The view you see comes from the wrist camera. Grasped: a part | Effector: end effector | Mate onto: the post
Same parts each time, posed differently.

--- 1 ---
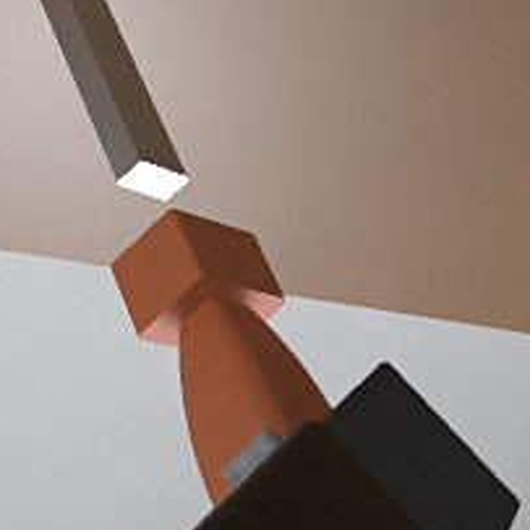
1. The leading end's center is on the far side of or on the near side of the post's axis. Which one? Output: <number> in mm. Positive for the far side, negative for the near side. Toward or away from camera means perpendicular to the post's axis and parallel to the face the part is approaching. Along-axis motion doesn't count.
0

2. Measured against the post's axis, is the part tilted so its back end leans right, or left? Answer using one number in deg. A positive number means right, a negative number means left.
0
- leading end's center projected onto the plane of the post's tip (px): [153, 181]
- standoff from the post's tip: 12 mm

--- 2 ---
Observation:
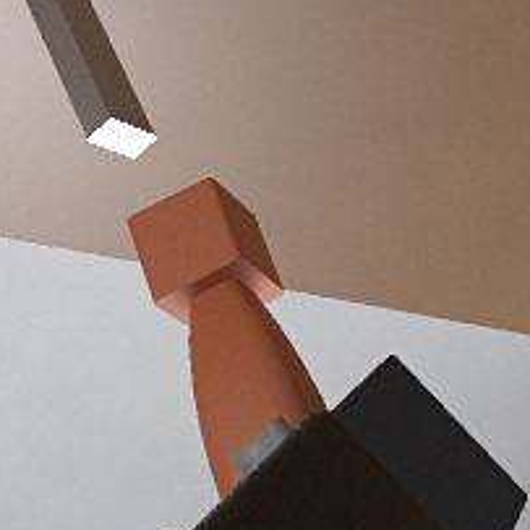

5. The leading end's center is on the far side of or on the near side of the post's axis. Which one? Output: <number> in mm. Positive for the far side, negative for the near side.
-6

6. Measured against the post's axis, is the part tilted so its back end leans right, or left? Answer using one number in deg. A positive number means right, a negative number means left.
-5
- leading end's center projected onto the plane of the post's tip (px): [136, 99]
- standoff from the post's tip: 21 mm

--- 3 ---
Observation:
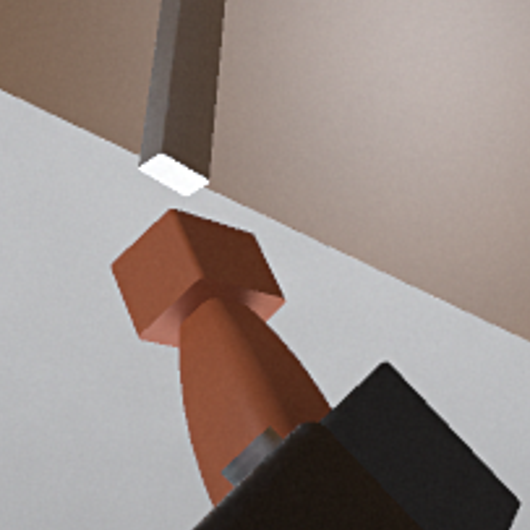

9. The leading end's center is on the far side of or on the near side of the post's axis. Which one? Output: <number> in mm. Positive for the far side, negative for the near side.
-3

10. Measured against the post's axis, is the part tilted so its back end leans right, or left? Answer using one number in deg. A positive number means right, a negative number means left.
22
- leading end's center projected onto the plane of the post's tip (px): [192, 160]
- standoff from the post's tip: 14 mm

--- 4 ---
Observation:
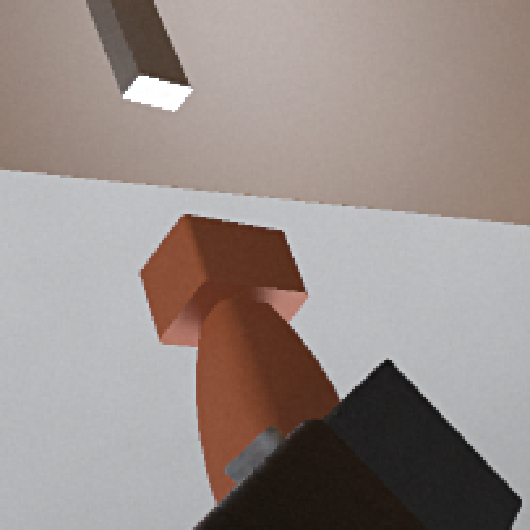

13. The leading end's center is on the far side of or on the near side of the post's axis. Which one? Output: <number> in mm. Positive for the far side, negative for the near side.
2

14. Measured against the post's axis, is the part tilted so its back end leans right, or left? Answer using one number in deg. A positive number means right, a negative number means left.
-2
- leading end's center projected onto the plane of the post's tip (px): [154, 105]
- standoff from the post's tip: 28 mm

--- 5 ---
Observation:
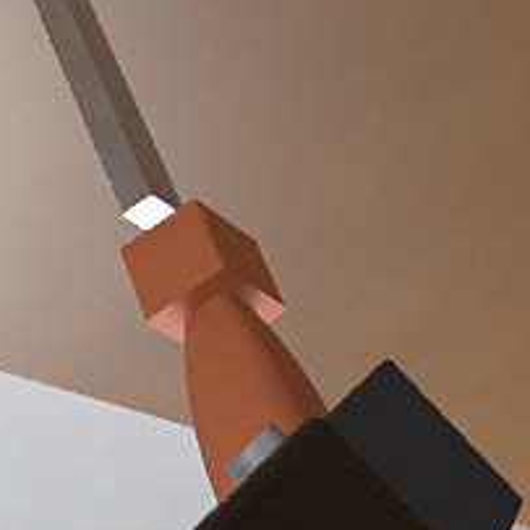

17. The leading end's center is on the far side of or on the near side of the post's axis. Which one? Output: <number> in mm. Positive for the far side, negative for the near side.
-1

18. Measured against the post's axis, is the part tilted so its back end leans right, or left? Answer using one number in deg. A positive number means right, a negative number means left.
-1
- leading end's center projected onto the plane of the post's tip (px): [172, 205]
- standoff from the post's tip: 7 mm

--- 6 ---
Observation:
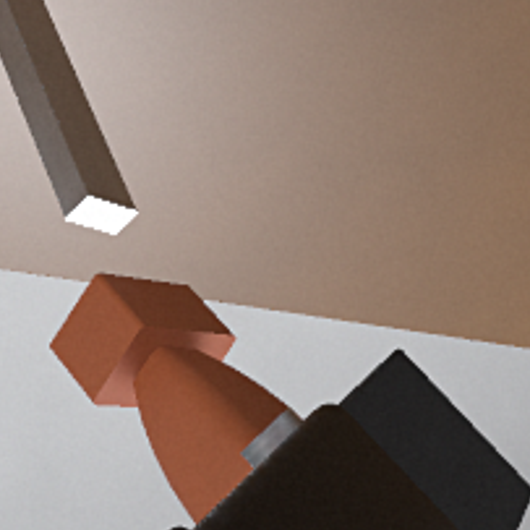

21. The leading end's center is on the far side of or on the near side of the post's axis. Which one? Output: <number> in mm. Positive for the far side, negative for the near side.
3

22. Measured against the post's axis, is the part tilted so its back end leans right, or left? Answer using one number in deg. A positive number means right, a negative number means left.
12
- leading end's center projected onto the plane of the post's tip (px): [88, 236]
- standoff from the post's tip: 13 mm
